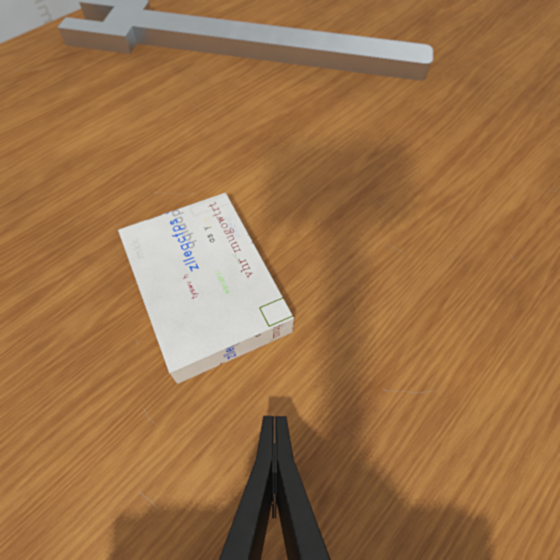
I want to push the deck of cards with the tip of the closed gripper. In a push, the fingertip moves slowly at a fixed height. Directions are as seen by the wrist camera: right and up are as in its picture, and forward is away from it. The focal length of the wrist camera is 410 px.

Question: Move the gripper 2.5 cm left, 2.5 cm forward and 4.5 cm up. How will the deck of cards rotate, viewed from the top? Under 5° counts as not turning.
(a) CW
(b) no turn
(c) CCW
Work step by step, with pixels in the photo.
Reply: The push goes from (274, 437) to (223, 324).
In the photo, it goes mostly up.
The center of mass is at (203, 280).
The push's line passes through the center of mass.
Pushing up, through the center of mass, slides it with almost no turn.
Answer: b
